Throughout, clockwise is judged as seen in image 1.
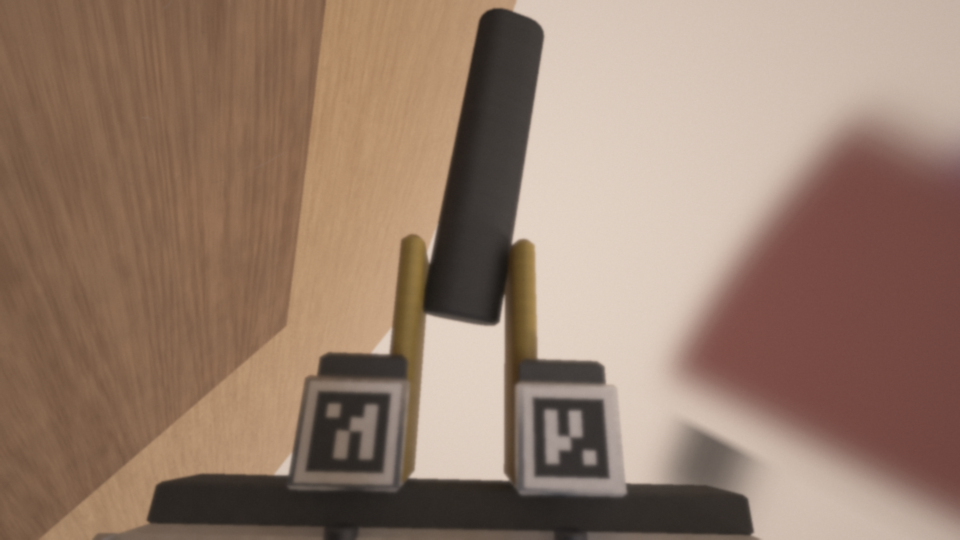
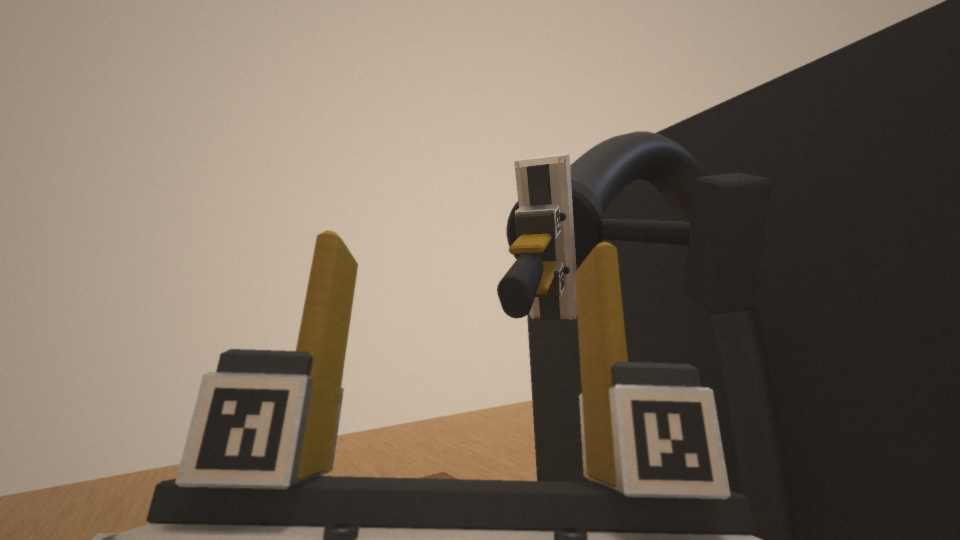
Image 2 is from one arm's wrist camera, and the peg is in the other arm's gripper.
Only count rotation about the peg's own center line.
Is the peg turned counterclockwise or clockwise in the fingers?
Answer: clockwise

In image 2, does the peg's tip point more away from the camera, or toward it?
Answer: toward
